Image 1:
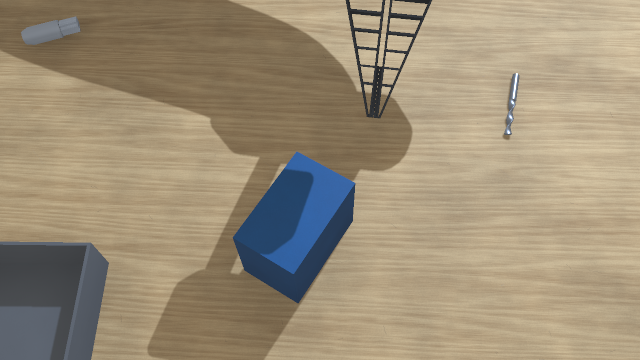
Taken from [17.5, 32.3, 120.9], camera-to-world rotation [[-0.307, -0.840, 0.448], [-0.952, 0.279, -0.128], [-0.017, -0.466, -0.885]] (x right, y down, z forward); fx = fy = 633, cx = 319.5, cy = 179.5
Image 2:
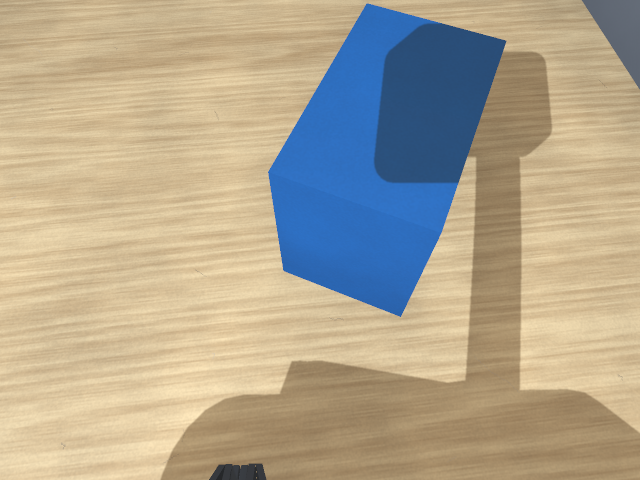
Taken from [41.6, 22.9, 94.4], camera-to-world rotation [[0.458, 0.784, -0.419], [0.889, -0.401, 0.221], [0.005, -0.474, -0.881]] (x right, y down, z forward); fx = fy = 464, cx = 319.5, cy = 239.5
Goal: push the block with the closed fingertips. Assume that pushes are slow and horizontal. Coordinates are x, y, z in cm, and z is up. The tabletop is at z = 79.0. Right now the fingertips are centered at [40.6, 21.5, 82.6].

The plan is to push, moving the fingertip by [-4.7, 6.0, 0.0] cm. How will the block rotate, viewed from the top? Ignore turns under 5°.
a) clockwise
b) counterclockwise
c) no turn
c
